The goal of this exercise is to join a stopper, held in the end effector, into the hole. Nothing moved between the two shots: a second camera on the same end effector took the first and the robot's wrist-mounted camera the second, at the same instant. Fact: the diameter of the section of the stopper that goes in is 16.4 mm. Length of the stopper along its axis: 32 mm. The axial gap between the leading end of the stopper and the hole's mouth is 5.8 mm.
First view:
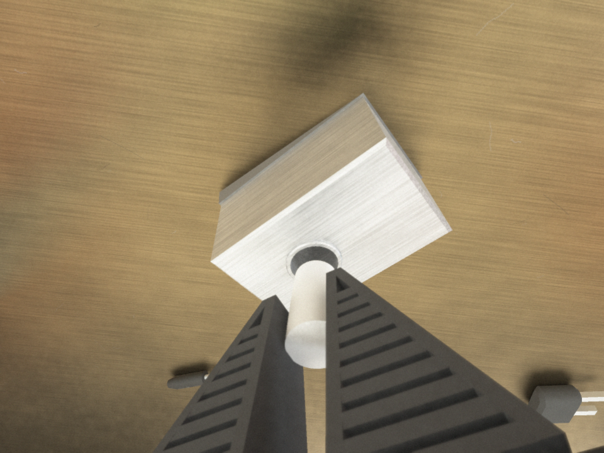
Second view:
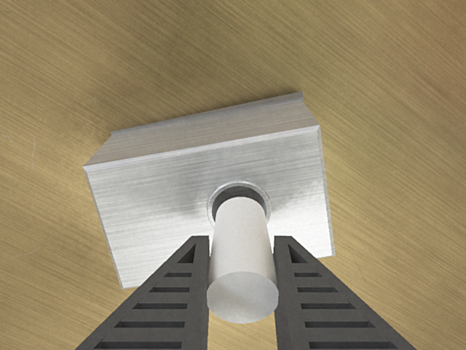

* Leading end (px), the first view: (316, 278)
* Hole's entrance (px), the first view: (314, 264)
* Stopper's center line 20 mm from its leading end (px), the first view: (316, 316)
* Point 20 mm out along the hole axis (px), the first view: (319, 307)
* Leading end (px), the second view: (240, 217)
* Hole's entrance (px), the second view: (239, 211)
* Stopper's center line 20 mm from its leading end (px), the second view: (241, 264)
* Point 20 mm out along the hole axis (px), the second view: (240, 244)
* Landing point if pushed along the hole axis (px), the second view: (240, 208)
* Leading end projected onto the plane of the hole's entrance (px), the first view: (314, 266)
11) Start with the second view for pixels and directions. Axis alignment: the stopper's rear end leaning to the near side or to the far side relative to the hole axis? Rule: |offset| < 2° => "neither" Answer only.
Far side
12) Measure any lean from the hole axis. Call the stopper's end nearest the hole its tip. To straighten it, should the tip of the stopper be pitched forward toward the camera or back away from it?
The tip should be pitched back away from the camera.
